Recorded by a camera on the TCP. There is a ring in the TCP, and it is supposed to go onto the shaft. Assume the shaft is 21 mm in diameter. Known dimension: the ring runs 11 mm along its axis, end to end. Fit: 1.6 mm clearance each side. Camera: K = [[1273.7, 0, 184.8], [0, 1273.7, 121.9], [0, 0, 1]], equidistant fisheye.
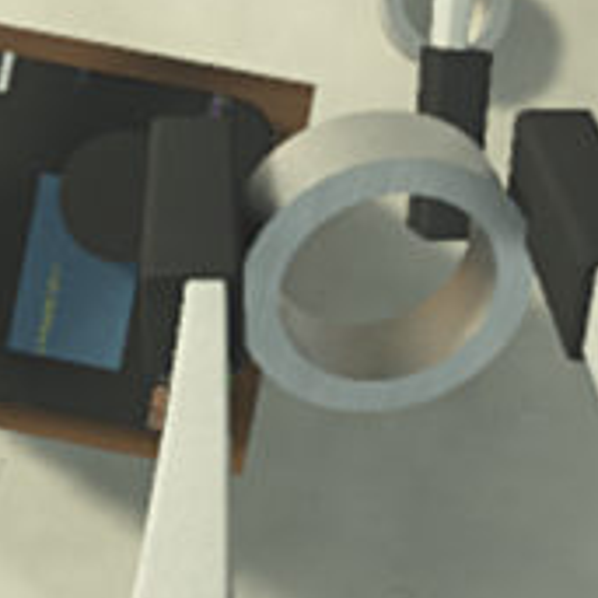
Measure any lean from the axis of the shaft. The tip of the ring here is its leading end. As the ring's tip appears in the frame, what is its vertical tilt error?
Tip tilted up
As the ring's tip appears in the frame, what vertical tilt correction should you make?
Tip tilted down
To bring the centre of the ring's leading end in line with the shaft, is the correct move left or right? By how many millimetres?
Left, 29 mm
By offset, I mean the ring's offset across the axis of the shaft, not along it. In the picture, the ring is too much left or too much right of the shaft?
Too much right
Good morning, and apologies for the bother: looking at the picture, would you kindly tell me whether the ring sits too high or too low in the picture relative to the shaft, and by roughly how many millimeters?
Too low, by 6 mm
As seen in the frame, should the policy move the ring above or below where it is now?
Above
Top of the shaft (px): [124, 197]
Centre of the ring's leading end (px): [368, 237]
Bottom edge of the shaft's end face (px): [124, 263]
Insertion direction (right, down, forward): [-0.03, 0.09, 1.00]
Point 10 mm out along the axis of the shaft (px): [122, 195]
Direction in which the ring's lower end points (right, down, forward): [-0.08, -0.44, 0.89]
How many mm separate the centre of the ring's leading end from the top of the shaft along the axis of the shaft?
Unclear when looking along the axis: probably 50 to 71 mm. A side view would help.
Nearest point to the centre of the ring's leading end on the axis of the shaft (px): [113, 180]
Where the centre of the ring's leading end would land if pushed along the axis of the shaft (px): [306, 238]
